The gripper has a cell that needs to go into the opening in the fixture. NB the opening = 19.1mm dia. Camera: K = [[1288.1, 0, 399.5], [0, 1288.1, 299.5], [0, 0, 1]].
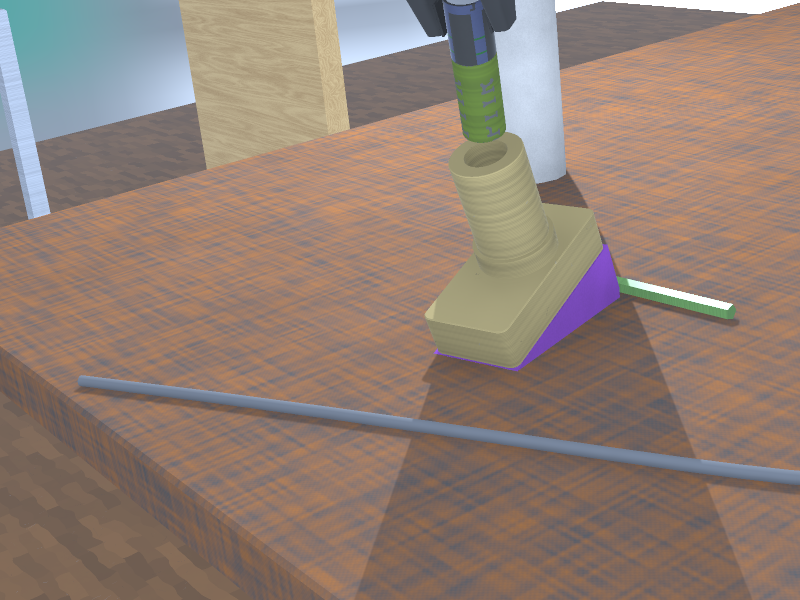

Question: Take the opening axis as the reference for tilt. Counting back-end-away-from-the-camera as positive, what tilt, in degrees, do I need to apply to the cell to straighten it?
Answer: 6 degrees
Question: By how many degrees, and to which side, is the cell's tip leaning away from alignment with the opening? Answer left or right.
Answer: 8 degrees, left
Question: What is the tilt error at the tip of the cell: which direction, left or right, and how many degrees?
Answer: Left, 8°
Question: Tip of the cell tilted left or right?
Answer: Left
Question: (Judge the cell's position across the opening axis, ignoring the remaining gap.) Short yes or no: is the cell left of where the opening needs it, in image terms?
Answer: No
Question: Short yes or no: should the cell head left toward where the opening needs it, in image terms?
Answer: Yes
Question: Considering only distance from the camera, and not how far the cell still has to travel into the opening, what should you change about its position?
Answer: Move it closer to the camera
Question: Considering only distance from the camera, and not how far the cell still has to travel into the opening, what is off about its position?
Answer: It is too far from the camera
